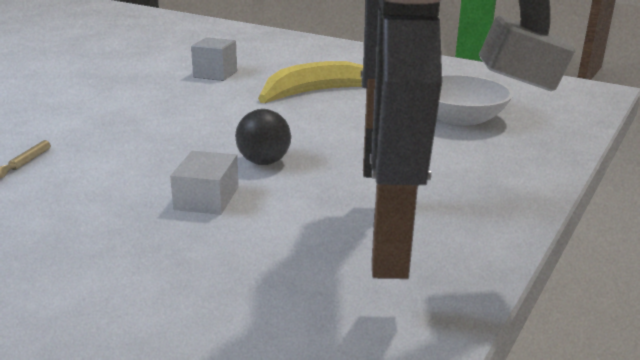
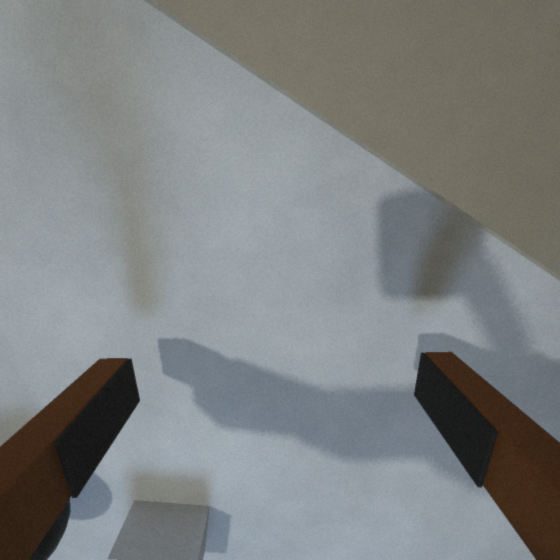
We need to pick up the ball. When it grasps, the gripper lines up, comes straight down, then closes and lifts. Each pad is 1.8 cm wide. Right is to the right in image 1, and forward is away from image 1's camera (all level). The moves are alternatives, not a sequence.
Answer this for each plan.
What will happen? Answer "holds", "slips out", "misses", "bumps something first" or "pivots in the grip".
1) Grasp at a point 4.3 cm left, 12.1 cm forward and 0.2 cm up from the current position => misses
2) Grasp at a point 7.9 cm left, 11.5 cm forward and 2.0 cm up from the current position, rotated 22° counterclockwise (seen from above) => misses
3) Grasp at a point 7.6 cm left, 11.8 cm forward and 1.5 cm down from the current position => holds
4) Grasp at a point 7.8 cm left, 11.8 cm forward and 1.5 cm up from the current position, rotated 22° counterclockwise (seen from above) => slips out
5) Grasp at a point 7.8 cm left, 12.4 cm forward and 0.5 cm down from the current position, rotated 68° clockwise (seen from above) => holds
